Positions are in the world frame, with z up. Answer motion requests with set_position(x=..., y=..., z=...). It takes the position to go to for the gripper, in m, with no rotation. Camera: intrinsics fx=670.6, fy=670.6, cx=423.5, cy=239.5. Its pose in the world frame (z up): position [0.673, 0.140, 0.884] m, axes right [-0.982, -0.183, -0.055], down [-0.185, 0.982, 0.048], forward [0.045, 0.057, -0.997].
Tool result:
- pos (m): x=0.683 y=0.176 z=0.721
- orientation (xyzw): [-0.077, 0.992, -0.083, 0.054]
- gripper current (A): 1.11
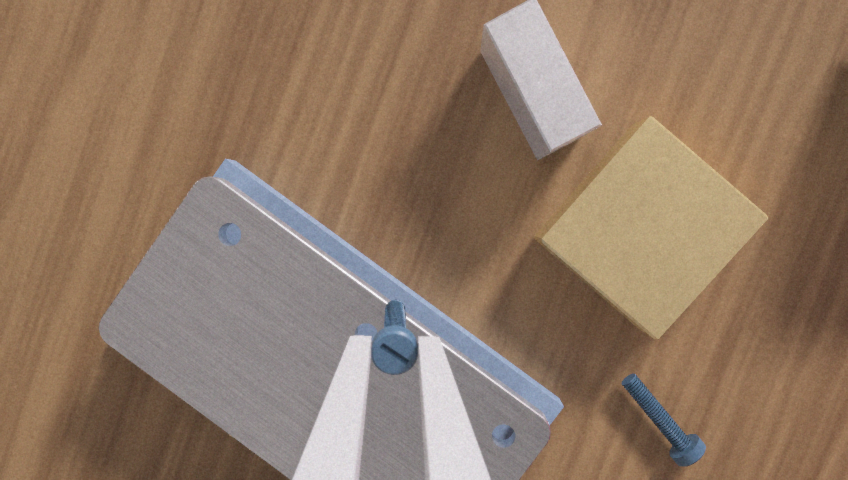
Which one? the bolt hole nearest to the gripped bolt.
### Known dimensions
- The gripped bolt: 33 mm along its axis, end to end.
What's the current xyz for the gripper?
x=0.683 y=0.176 z=0.721
